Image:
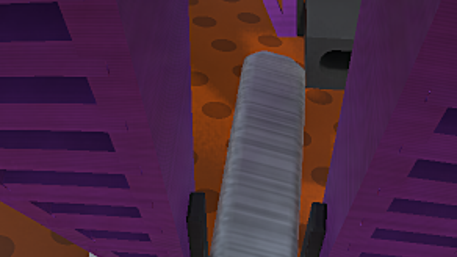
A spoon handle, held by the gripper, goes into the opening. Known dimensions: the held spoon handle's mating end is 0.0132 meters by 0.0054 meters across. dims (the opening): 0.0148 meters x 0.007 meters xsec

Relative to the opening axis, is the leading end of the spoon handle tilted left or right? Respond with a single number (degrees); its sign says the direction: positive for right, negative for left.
2
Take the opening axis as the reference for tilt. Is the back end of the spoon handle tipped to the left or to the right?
left
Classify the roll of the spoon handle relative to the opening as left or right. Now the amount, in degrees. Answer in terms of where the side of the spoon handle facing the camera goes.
right, 15°
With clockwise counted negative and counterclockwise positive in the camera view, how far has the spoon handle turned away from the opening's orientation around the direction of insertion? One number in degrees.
-15°
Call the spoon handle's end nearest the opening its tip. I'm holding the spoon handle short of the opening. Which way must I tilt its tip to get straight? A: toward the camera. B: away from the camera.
B
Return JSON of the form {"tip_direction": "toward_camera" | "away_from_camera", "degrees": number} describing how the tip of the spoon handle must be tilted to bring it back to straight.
{"tip_direction": "away_from_camera", "degrees": 4}
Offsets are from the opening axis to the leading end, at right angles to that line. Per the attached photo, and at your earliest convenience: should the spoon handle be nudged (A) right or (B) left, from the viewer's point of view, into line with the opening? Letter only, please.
A
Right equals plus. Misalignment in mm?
-16.5 mm
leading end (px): (275, 60)
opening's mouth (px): (354, 65)
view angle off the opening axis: 28°
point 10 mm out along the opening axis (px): (357, 89)
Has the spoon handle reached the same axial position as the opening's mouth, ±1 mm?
yes
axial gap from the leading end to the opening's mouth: 0.3 mm
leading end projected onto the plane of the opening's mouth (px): (275, 59)
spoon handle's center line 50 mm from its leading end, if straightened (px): (264, 214)
